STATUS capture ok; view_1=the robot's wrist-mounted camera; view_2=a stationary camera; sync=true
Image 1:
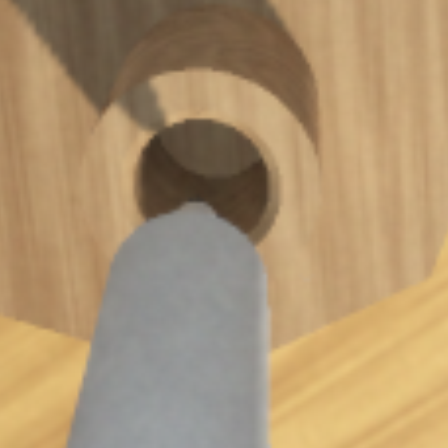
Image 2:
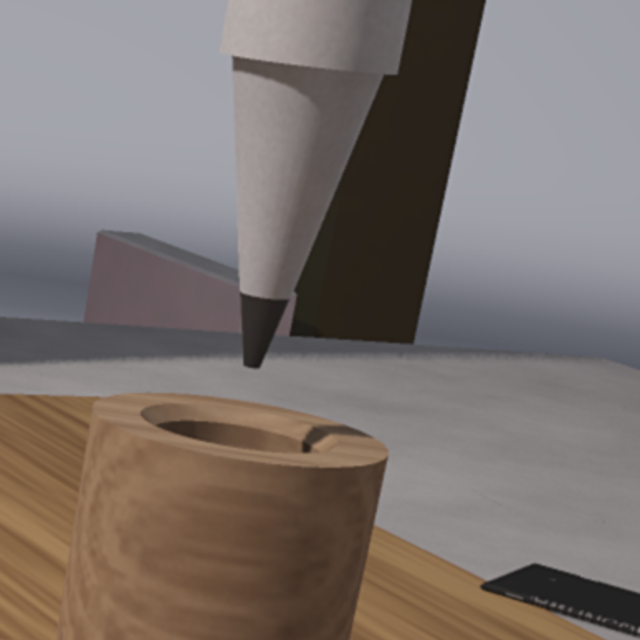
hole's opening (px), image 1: (200, 189)
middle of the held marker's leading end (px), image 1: (197, 203)
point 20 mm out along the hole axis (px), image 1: (191, 235)
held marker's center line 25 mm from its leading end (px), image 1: (190, 265)
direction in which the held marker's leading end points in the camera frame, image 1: [-0.06, -0.38, 0.92]
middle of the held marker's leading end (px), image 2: (251, 366)
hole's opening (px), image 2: (238, 427)
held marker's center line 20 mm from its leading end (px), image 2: (285, 186)
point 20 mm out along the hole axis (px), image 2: (271, 250)
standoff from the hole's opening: 7 mm
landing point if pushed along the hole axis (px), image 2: (240, 427)
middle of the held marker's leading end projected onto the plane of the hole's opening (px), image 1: (200, 187)
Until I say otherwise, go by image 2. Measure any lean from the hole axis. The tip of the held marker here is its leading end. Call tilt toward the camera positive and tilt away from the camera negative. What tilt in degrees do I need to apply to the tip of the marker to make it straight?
+2°
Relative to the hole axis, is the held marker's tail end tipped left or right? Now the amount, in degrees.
0°
